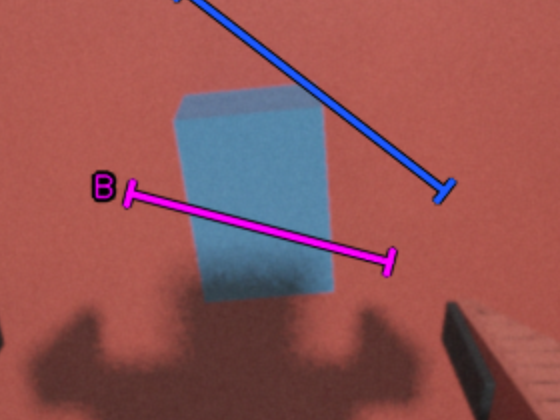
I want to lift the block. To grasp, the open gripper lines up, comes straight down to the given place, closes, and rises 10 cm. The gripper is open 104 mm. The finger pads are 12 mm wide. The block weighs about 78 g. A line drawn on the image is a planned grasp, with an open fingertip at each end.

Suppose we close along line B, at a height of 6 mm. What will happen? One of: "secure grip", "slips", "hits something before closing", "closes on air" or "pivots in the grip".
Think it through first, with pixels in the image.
Open fingertips: [129, 193] and [389, 262]
Way in: clear.
The fingers overlap it by 19 mm from their tips.
Width at the pads: 55 mm
Once gripped, the pads press on it about 20° from head-on.
Weight: about 78 g
Center of mass: [259, 193], 19 mm horizontally from the middle of where it's gripped
The pads can hold that.
Answer: secure grip
